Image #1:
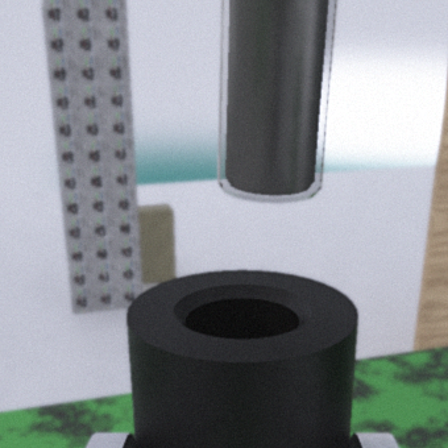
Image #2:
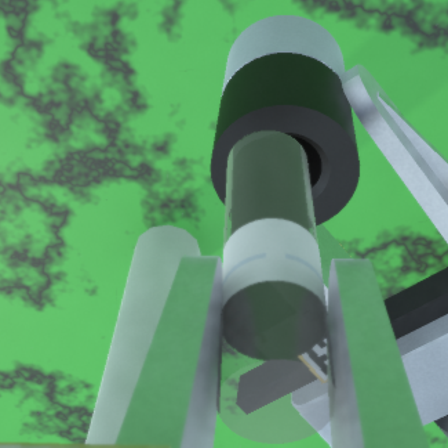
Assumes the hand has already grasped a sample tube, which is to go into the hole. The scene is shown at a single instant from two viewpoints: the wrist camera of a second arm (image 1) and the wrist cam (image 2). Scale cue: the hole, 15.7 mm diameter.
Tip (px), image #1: [269, 189]
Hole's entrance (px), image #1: [242, 309]
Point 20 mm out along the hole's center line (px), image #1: [242, 163]
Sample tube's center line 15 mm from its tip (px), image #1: [274, 80]
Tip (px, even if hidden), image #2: [267, 162]
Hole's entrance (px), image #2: [285, 171]
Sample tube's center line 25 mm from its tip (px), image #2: [270, 247]
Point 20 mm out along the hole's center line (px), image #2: [284, 229]
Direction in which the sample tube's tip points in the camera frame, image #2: [-0.03, -0.48, 0.88]
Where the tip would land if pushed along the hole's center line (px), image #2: [268, 125]
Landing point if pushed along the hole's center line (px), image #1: [267, 280]

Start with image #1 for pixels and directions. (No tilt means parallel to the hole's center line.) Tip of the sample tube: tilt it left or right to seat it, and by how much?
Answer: Right by 2°

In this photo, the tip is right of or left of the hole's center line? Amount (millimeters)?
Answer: 4 mm right

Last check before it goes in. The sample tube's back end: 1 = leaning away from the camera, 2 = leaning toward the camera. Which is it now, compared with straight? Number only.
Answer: 2

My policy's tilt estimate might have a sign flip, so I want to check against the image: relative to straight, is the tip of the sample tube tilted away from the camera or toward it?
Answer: The tip is tilted away from the camera.

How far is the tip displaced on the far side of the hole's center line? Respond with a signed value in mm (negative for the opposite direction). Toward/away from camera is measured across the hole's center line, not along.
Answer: 11

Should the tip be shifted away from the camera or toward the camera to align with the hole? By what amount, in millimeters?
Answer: 11 mm toward
